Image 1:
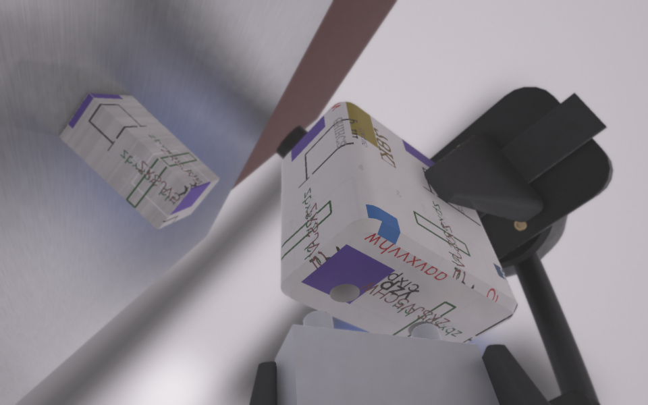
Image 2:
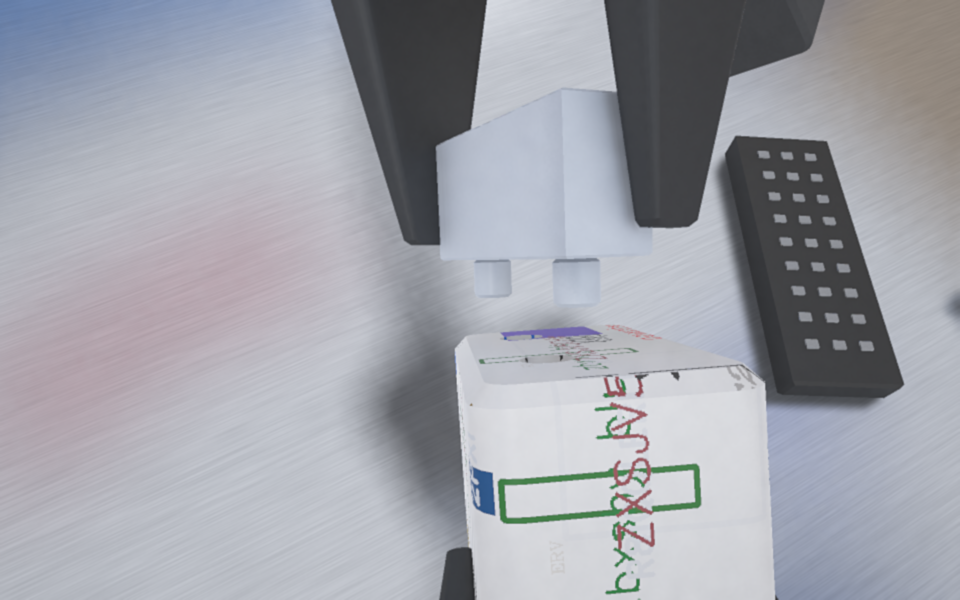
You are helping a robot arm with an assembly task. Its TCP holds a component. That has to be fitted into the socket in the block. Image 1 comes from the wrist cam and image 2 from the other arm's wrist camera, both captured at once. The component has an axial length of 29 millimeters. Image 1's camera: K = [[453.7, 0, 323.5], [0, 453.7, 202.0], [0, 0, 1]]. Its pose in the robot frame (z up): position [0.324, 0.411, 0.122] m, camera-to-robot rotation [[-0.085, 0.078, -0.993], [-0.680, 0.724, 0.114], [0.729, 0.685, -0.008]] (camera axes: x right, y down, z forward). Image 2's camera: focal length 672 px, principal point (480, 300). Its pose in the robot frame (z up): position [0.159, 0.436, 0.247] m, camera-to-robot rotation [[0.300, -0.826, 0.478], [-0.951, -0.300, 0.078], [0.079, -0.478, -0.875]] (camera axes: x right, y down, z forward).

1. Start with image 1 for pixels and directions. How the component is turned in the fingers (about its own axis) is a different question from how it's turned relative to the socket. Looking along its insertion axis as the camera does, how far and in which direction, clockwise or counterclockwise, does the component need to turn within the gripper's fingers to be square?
It needs to turn 19° counterclockwise in the fingers.

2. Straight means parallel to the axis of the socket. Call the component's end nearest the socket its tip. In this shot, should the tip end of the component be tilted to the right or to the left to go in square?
It should be tilted to the right.

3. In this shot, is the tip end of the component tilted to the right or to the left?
It's tilted to the left.

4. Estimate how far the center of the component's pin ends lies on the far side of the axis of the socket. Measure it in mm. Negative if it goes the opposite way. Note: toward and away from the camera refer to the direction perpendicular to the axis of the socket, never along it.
-6

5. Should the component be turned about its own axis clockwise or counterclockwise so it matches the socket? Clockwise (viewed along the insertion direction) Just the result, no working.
clockwise

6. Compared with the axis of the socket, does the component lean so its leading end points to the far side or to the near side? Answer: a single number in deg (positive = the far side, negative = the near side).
0
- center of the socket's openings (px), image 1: (385, 312)
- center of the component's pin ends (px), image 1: (372, 323)
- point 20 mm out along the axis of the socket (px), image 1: (399, 385)
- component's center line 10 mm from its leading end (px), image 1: (380, 361)
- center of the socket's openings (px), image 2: (532, 346)
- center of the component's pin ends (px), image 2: (530, 300)
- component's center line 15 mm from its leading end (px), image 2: (527, 209)
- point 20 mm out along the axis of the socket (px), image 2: (523, 217)
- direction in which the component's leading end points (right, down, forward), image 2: [0.04, 1.00, 0.07]
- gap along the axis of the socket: 7 mm
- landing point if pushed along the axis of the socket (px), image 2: (533, 341)
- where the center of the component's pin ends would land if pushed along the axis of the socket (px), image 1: (369, 301)
